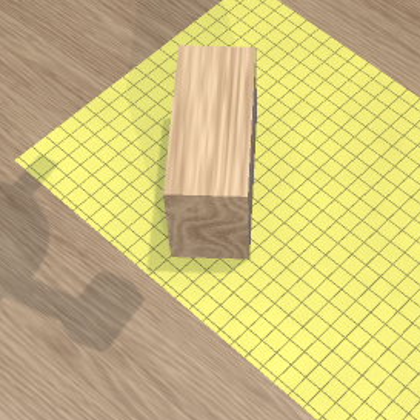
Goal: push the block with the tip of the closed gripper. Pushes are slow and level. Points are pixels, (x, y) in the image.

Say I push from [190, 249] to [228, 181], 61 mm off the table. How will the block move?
It slides, and turns counterclockwise by about 10° (seen from above).
